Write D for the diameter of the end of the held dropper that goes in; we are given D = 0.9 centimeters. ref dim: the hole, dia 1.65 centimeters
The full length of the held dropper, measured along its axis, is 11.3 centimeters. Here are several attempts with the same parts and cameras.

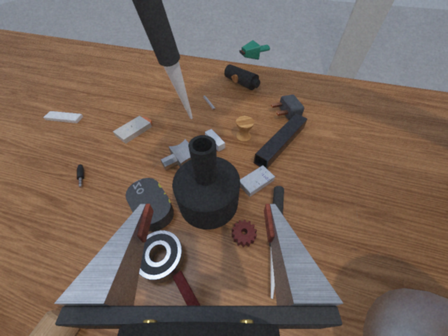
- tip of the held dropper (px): (191, 118)

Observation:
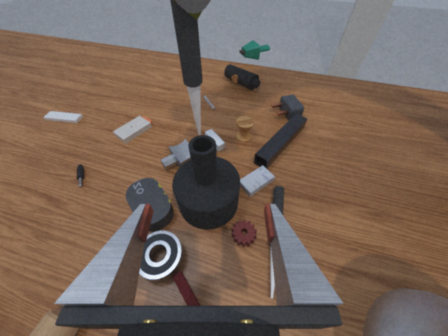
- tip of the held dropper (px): (199, 134)

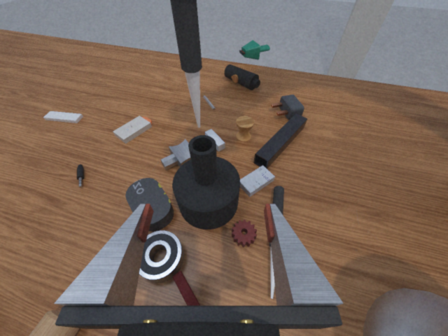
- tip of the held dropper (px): (199, 126)

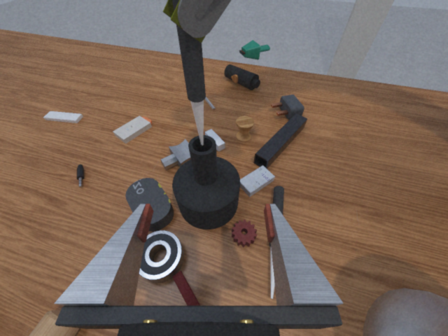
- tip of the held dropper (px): (202, 144)

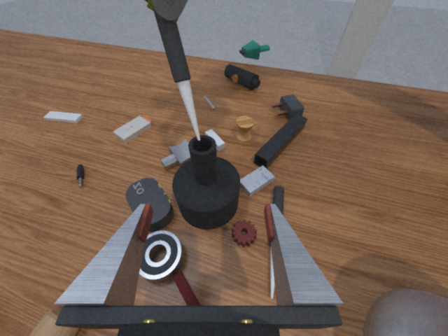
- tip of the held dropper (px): (199, 140)

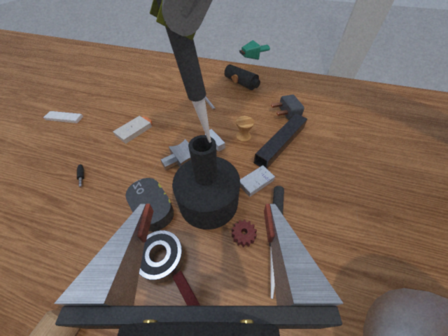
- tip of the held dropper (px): (209, 141)

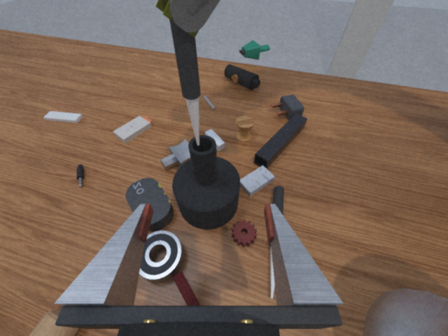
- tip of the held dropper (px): (198, 144)

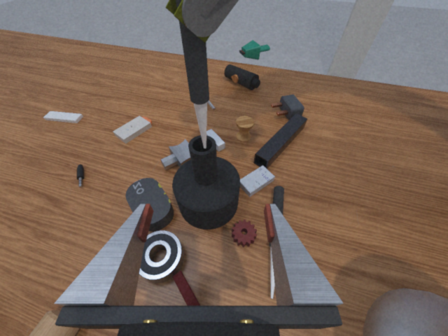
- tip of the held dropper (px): (205, 147)
